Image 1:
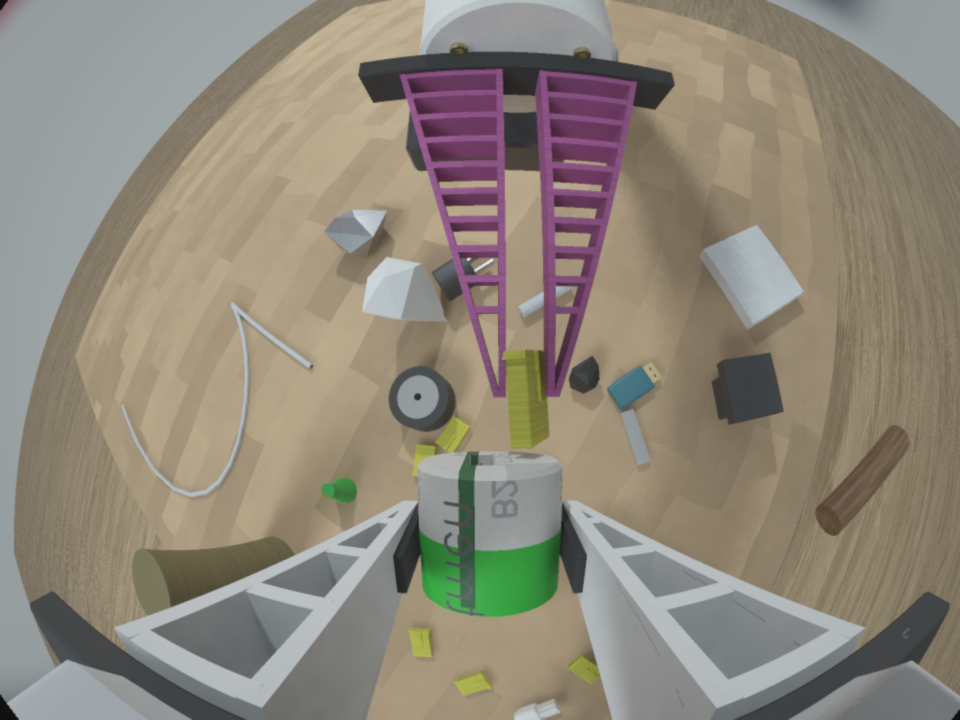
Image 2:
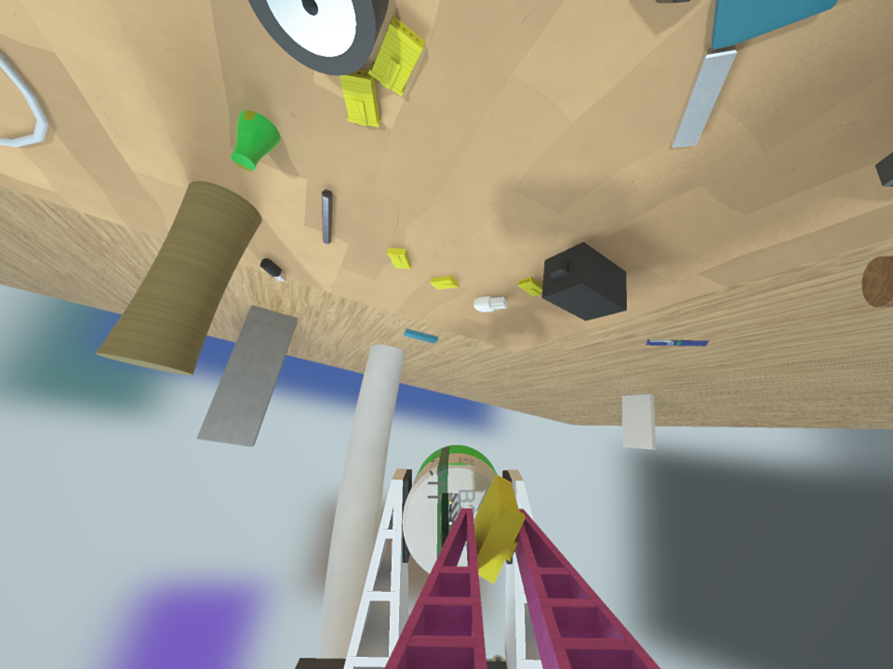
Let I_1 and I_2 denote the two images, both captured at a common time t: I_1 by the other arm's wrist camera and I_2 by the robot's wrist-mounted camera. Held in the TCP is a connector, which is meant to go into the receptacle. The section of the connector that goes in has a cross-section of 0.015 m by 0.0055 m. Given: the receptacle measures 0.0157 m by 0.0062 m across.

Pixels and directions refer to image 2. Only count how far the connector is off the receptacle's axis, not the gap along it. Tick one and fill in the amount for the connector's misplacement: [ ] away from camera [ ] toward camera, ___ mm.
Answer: Toward camera, 5.1 mm
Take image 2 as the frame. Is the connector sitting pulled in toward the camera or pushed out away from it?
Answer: Pulled in toward the camera, 5.1 mm.
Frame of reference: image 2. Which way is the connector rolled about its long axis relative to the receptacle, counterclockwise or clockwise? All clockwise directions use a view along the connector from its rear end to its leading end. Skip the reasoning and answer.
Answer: clockwise
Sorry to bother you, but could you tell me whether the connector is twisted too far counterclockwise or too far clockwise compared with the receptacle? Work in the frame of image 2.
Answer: Clockwise
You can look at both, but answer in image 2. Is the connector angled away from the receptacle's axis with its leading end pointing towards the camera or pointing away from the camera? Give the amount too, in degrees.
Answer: 3° towards
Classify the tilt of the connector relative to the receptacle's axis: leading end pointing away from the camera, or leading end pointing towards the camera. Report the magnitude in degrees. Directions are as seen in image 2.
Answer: 3° towards
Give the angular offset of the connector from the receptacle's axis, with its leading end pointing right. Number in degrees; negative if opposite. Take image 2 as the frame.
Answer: 4
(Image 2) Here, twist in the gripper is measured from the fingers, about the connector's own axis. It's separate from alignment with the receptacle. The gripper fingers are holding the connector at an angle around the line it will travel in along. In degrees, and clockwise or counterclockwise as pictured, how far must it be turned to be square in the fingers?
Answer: 27 degrees, counterclockwise
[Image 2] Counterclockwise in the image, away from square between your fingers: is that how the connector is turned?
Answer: No
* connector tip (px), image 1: (531, 442)
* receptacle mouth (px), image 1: (480, 459)
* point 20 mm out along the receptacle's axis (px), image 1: (480, 377)
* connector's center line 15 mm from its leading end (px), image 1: (527, 385)
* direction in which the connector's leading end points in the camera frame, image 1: [0.07, 1.00, -0.06]
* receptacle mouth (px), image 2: (450, 520)
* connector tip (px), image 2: (493, 500)
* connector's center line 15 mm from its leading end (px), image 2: (495, 525)
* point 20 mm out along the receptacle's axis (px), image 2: (449, 552)
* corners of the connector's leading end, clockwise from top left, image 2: (495, 473), (512, 482), (490, 528), (473, 519)
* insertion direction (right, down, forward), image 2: [0.01, 0.16, 0.99]
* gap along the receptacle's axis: 3.3 mm
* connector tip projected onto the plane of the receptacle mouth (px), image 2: (492, 497)
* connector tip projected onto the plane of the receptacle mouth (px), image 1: (531, 455)
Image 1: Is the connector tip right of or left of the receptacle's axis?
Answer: right
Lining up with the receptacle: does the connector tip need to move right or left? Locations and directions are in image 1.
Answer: left
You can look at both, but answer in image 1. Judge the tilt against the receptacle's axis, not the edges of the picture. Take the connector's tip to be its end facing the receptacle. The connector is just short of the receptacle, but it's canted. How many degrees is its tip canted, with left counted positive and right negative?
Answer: -4°
